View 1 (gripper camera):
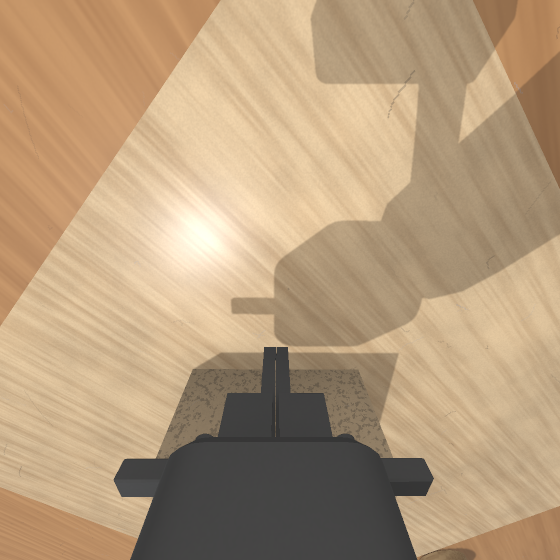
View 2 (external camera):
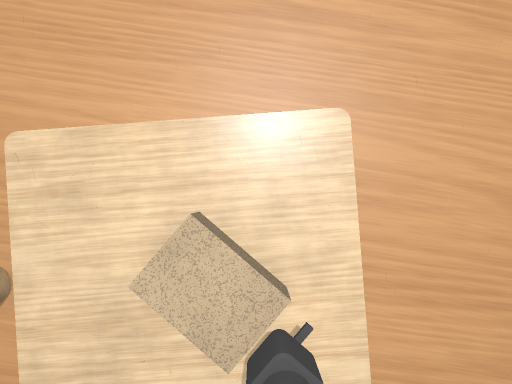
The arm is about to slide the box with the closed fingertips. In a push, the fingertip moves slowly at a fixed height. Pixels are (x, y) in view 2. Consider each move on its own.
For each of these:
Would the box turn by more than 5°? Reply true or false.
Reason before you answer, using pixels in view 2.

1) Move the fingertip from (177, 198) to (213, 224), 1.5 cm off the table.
Center of mass: (212, 286)
Looking along the push, its line passes 5.2 cm left of the center of mass.
Pushing on the left turns it clockwise.
Answer: true

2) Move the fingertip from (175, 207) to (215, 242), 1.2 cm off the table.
Center of mass: (212, 286)
Looking along the push, its line passes 3.5 cm left of the center of mass.
Pushing on the left turns it clockwise.
Answer: true

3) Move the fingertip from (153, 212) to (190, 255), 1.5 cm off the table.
Center of mass: (212, 286)
Looking along the push, its line passes 0.1 cm left of the center of mass.
That leaves almost no lever to turn it.
Answer: false

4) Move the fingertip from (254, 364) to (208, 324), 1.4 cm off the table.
Center of mass: (212, 286)
Looking along the push, its line passes 3.8 cm left of the center of mass.
Pushing on the left turns it clockwise.
Answer: true

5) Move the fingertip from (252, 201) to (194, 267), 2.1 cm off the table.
Center of mass: (212, 286)
Looking along the push, its line passes 2.7 cm right of the center of mass.
Pushing on the right turns it counterclockwise.
Answer: true

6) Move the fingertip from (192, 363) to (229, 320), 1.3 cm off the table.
Center of mass: (212, 286)
Looking along the push, its line passes 3.9 cm right of the center of mass.
Pushing on the right turns it counterclockwise.
Answer: true
